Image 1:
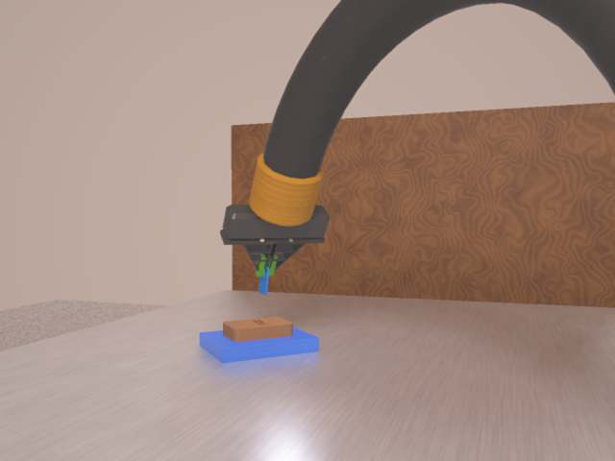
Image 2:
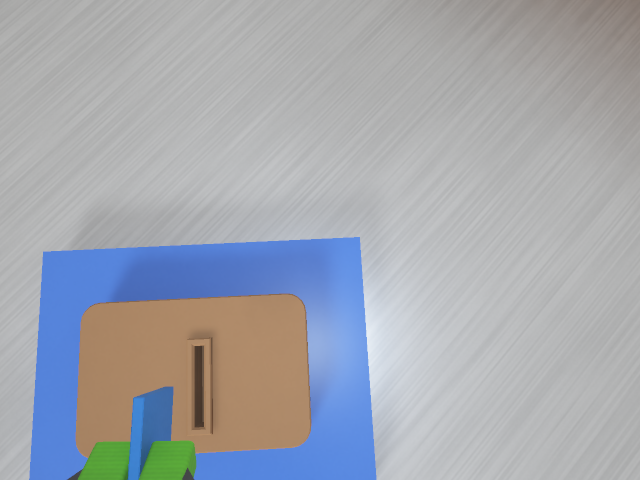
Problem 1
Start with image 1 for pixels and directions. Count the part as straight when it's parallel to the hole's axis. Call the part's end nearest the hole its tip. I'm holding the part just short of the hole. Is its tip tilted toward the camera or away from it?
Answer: Toward the camera.

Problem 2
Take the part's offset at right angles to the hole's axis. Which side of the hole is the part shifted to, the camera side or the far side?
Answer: The camera side, 9.2 mm.

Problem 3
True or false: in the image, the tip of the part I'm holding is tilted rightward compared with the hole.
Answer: False

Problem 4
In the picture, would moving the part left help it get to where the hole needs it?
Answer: Yes

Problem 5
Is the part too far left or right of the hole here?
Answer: right

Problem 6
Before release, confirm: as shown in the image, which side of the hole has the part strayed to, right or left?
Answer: Right
